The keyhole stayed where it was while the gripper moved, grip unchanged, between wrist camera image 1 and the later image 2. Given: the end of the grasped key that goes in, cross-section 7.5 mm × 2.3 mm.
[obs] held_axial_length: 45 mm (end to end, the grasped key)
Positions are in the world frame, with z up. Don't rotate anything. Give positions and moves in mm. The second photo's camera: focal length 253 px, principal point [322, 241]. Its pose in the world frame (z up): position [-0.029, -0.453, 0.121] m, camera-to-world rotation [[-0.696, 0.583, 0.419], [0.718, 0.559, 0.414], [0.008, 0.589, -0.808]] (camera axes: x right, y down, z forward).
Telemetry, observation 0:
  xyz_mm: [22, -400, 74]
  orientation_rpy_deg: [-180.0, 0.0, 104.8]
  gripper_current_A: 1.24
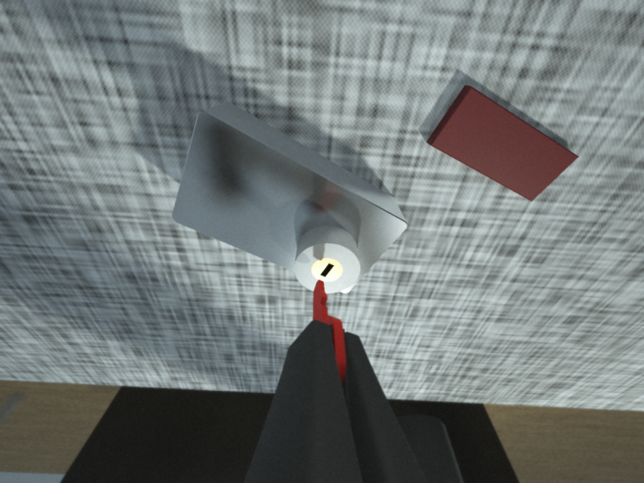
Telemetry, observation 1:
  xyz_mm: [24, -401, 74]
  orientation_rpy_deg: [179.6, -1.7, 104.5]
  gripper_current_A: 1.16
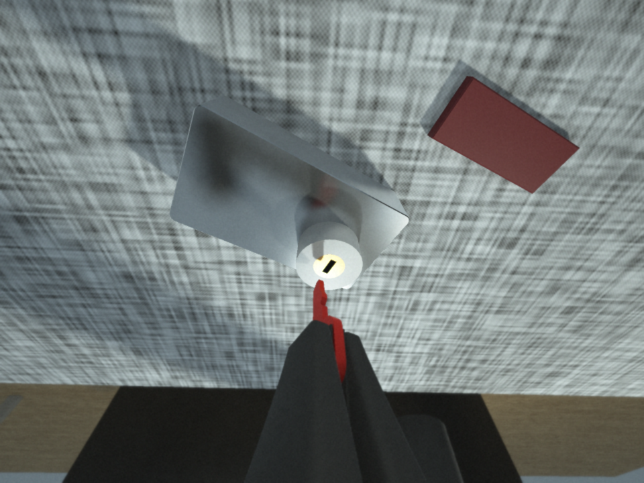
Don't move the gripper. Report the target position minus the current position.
[0, 0, 0]
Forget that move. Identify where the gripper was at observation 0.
[22, -400, 74]
